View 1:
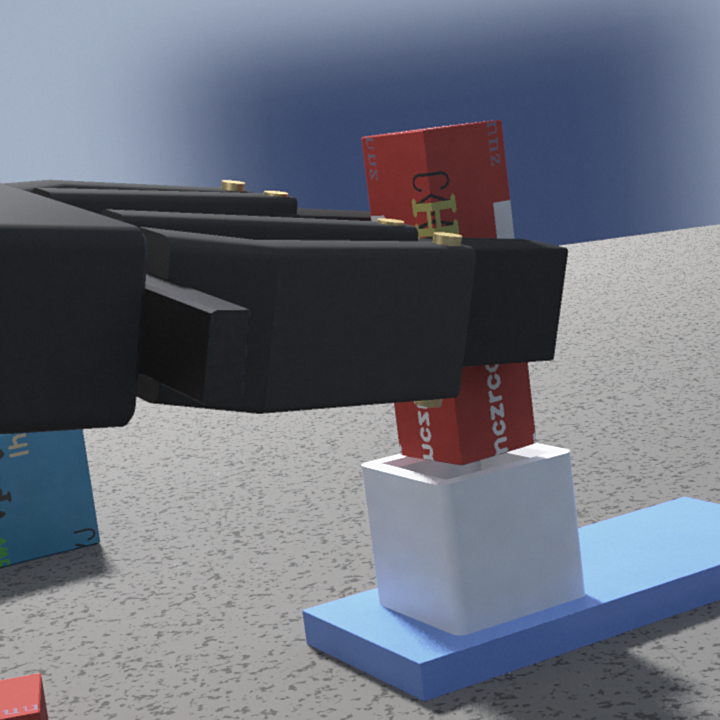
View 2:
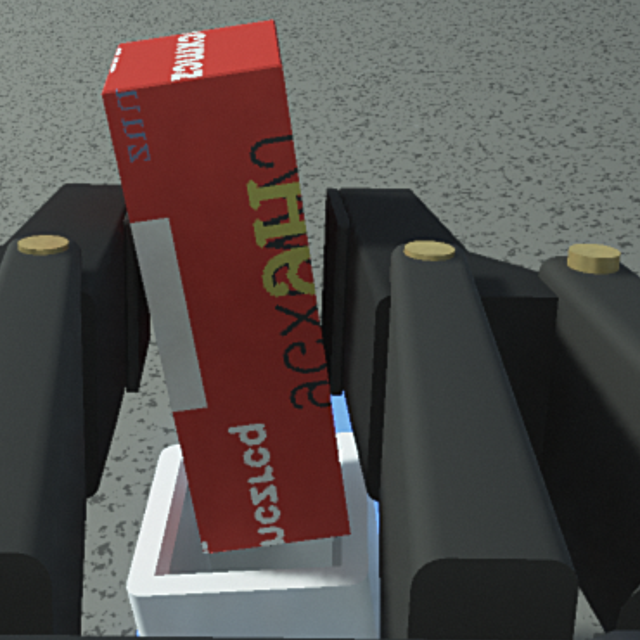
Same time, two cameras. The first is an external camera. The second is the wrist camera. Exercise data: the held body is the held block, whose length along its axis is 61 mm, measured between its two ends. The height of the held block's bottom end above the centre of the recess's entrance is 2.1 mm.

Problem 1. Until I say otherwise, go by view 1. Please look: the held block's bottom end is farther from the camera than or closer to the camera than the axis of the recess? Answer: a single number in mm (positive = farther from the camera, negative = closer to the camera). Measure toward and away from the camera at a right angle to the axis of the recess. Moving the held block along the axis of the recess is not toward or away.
-3.1

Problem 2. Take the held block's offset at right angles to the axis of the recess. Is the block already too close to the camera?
Yes

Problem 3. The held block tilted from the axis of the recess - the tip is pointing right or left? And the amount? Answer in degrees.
0°

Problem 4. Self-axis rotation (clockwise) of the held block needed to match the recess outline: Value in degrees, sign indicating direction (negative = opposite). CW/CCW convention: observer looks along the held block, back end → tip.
6

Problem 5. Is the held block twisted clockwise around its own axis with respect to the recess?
no
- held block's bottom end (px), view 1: (468, 449)
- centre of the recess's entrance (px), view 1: (463, 457)
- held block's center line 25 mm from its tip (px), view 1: (453, 321)
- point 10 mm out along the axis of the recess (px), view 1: (457, 407)
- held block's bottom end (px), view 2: (274, 497)
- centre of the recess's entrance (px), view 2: (254, 507)
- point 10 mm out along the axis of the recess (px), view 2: (242, 447)
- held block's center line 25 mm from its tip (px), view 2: (245, 337)
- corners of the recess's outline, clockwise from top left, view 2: (188, 463), (333, 453), (330, 558), (165, 567)
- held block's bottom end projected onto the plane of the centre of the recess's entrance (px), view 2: (276, 510)
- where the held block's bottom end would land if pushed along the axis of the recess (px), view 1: (469, 460)

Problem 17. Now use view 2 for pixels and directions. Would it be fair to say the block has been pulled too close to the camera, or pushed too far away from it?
pulled

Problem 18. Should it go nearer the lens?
No
